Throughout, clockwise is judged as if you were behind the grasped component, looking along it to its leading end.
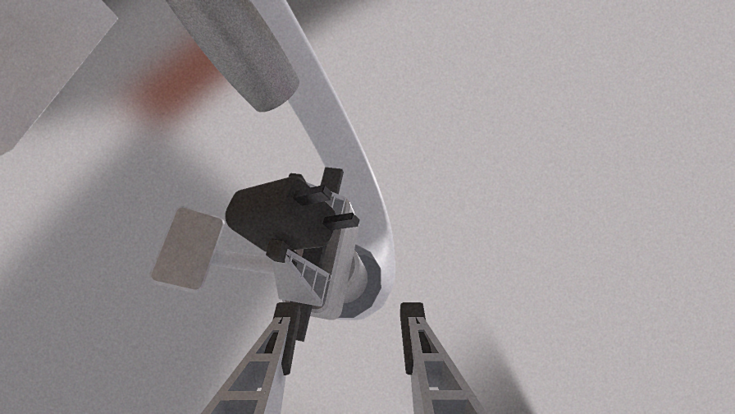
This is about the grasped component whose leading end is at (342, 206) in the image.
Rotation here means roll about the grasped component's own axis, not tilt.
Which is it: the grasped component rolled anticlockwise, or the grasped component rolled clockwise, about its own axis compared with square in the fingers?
anticlockwise
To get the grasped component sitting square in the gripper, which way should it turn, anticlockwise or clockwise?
clockwise
